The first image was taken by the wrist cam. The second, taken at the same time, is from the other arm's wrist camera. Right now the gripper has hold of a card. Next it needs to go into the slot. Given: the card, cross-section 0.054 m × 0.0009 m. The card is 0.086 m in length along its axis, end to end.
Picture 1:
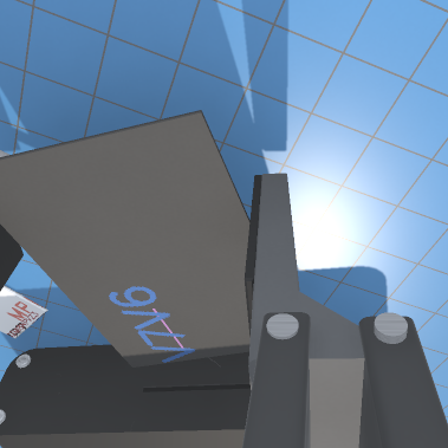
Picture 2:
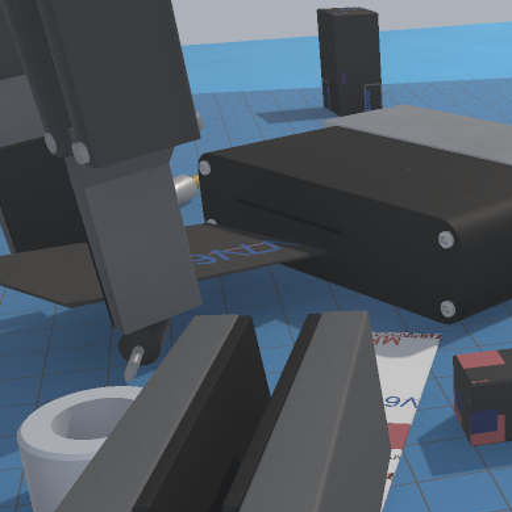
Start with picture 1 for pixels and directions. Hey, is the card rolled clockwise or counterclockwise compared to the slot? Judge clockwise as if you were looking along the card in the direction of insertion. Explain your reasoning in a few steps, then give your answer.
Across its leading end, its midline runs from (137, 366) to (298, 343)
Matched to the slot, that would run from (137, 363) to (298, 346)
So it's rolled about 2° counterclockwise
Answer: Counterclockwise

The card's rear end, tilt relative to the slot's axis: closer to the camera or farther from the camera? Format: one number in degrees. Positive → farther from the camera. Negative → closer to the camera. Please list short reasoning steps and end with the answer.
If it were straight, the card would be seen about 38° from end-on
It's seen about 35° from end-on
Its rear end leans 38 - 35 = 3° closer to the camera, so its leading end points farther from the camera
Answer: -3

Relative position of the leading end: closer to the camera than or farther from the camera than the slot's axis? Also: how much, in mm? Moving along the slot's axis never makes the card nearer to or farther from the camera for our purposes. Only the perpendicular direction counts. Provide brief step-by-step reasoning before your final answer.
Picture 1: leading end at (215, 355), slot at (228, 386)
Picture 2: leading end at (265, 237), slot at (285, 215)
Let g be the gap along the axis, d the offset away from picture 1's camera, and s the offset to the right in picture 1
s ≈ -0.5 mm
In picture 1 it looks 9.6 mm out along the axis: 0.57 g + 0.82 d = 9.6
In picture 2 it looks 7.8 mm out along the axis: 0.83 g - 0.02 d + 0.56 s = 7.8
Solving: g = 9.9 mm, d = 4.9 mm
Answer: Farther, 4.9 mm

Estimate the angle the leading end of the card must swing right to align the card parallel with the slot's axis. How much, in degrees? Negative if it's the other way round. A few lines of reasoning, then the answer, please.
Leading end at (215, 355)
50 mm back along its center line: (146, 254)
If it were straight, that would be at (172, 233)
The difference has a component of 30.9 px left
At about 4.21 px/mm, that's 30.9 / 4.21 = 7.3 mm
Its rear end leans asin(7.3 / 50) = 8° that way, so its leading end points right
Answer: -8

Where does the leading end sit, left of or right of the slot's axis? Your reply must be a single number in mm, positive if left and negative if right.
0.5

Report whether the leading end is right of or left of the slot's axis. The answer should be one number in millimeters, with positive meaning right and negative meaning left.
-0.5
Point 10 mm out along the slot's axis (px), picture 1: (221, 367)
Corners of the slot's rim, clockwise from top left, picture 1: (146, 387), (314, 380), (314, 385), (145, 391)
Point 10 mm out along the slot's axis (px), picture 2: (259, 222)
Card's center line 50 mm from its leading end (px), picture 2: (128, 262)
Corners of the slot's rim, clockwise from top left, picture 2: (236, 198), (339, 230), (339, 235), (236, 202)
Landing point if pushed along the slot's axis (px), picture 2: (291, 229)
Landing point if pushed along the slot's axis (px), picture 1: (222, 374)
